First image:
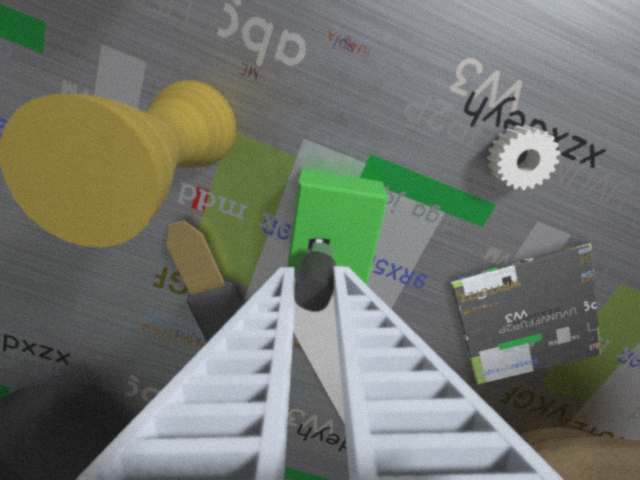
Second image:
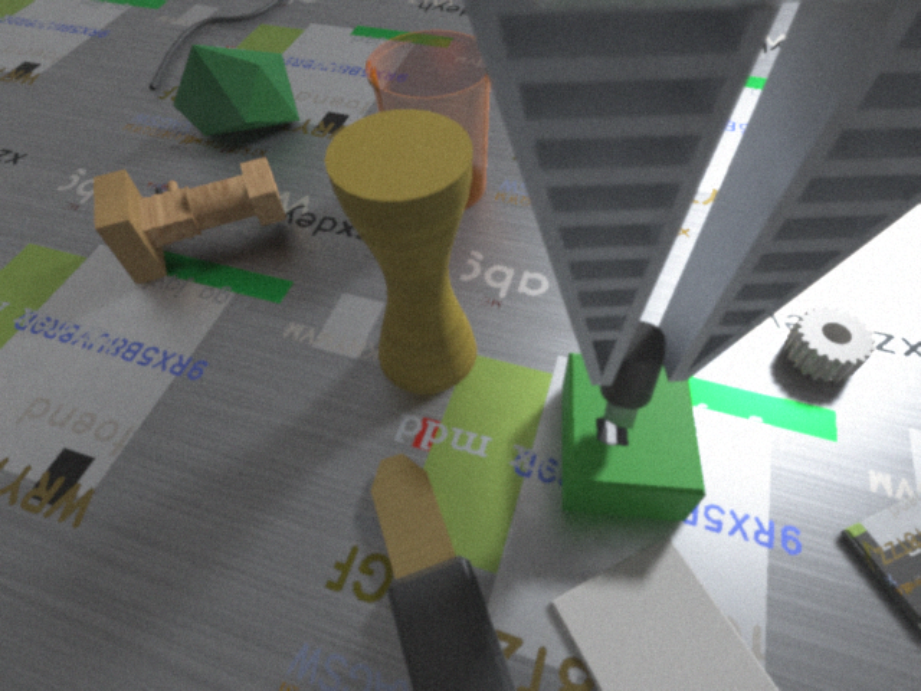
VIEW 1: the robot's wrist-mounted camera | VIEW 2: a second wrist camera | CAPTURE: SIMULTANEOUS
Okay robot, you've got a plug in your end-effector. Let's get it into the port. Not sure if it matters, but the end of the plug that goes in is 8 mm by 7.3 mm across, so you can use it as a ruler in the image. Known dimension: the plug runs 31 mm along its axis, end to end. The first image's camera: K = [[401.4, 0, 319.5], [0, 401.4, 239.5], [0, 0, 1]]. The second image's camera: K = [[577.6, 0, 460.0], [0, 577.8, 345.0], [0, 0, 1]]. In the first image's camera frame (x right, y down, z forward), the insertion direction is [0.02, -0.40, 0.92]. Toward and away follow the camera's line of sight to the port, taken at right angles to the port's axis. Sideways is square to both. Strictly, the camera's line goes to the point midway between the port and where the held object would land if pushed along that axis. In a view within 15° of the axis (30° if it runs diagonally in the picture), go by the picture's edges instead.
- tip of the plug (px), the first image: (320,252)
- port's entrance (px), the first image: (318,248)
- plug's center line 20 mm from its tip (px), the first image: (315,278)
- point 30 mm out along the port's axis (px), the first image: (315,288)
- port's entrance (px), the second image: (611,429)
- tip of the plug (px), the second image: (619,412)
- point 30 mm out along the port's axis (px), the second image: (636,365)
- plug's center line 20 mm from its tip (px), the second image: (631,368)
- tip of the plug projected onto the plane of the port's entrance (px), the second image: (615,424)
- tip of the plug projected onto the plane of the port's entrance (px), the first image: (321,244)

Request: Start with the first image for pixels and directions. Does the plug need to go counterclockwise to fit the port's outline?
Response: Yes

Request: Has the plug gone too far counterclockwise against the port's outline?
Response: No

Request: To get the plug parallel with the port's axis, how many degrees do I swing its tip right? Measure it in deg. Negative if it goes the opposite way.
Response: -3

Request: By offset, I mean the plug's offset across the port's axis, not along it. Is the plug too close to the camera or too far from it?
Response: Too close

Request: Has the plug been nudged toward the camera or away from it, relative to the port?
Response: Toward it

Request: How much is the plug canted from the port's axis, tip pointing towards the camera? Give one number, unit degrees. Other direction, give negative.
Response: 0
